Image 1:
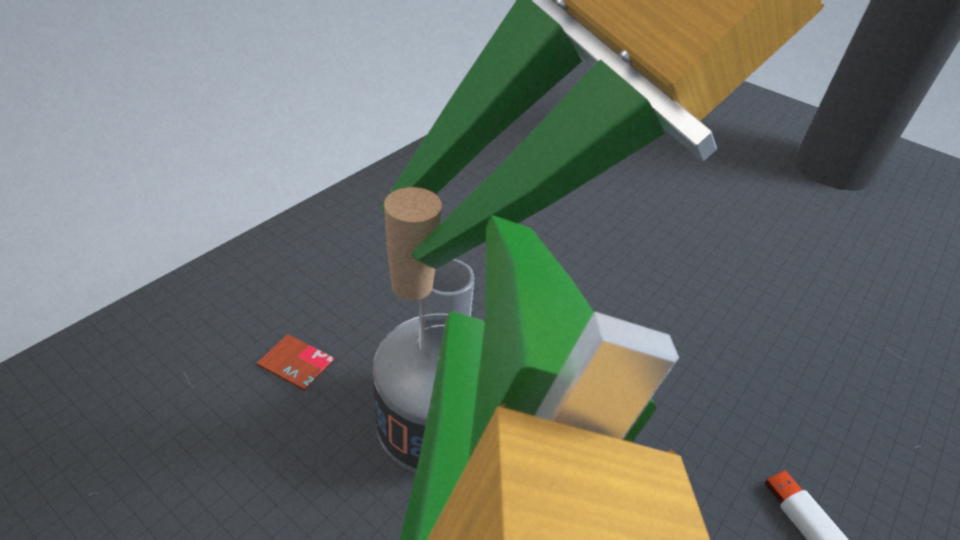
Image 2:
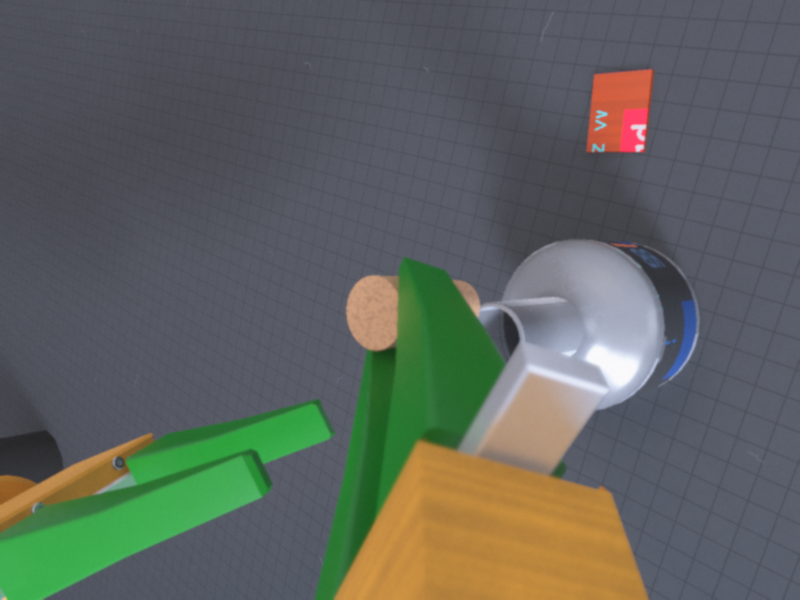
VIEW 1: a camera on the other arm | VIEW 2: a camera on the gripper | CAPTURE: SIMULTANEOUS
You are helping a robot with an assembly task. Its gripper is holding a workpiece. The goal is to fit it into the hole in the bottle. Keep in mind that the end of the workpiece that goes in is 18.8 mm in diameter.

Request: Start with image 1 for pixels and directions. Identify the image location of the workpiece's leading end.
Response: (412, 286)

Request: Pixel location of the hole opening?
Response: (447, 275)

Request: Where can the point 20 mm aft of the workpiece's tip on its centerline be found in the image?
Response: (412, 247)

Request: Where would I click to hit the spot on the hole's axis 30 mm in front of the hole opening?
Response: (450, 216)

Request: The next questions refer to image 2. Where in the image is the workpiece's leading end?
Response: (458, 305)

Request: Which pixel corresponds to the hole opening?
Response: (491, 338)

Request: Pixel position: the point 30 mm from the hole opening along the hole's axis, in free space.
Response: (432, 348)

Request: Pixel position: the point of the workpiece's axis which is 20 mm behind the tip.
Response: (419, 309)

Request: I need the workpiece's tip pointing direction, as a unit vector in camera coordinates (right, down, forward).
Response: [0.63, -0.04, 0.77]

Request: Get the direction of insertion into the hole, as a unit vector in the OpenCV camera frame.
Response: [0.64, -0.04, 0.77]

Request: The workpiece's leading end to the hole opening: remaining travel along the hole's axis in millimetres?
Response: 0.2 mm

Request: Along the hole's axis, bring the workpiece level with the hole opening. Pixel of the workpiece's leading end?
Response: (458, 305)

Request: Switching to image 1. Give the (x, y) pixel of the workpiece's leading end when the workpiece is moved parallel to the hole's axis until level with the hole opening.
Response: (412, 286)

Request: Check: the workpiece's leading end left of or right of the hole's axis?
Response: left

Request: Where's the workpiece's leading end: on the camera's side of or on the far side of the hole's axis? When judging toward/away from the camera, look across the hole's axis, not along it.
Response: camera's side

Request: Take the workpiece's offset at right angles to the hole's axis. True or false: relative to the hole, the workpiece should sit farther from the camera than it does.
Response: True

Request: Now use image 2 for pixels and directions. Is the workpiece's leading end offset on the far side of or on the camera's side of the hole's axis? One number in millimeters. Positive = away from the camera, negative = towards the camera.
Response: 10.4

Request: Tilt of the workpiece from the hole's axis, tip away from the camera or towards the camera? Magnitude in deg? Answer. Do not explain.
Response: 0 degrees
